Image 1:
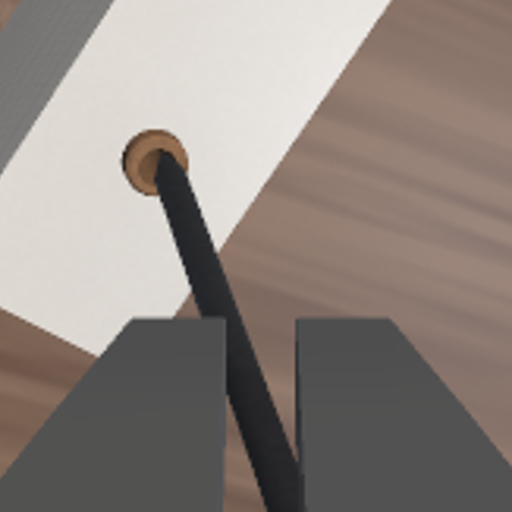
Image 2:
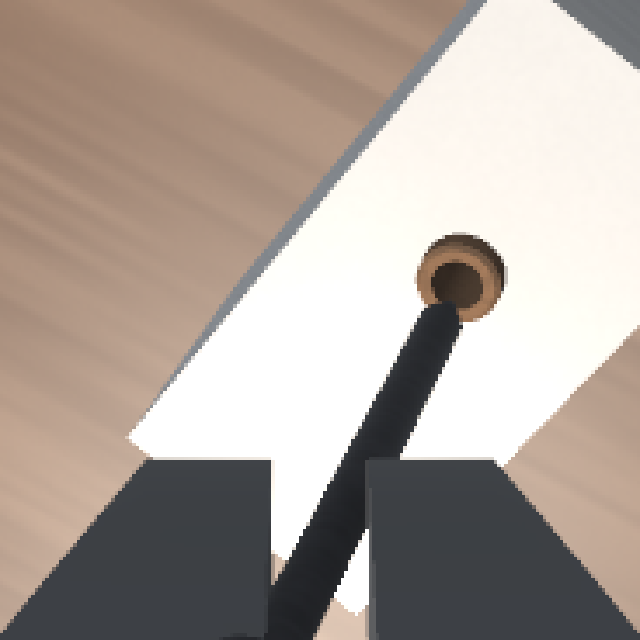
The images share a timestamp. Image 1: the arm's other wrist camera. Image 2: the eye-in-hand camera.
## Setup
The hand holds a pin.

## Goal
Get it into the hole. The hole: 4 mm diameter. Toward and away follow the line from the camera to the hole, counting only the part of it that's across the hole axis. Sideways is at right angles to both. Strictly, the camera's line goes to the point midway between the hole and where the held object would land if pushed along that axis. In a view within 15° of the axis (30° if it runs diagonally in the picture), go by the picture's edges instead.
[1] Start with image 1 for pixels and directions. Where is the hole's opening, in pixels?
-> (158,167)

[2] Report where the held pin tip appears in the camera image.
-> (162,154)

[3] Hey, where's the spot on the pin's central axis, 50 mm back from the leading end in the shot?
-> (274,465)

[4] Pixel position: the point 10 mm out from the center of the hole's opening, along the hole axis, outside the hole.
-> (180,205)

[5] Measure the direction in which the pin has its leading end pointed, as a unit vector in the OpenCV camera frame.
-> [-0.22, -0.50, 0.84]

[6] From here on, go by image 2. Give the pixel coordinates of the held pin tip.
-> (450,303)

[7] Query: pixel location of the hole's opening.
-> (457,285)

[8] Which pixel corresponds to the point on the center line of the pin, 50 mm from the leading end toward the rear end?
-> (301,595)

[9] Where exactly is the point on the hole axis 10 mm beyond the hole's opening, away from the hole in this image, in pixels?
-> (427,344)

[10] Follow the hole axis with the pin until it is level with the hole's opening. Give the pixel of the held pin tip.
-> (451,302)

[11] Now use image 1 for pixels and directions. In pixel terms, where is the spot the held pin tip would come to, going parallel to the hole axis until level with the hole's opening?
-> (161,154)

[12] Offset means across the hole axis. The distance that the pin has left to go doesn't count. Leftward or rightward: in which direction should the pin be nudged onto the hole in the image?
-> Leftward

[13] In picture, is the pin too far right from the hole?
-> Yes

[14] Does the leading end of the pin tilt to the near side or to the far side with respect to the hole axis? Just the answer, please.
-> near side

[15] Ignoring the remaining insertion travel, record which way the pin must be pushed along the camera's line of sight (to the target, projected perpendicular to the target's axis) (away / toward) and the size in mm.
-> Away, 1 mm

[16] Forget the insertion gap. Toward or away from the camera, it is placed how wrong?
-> Too much toward the camera
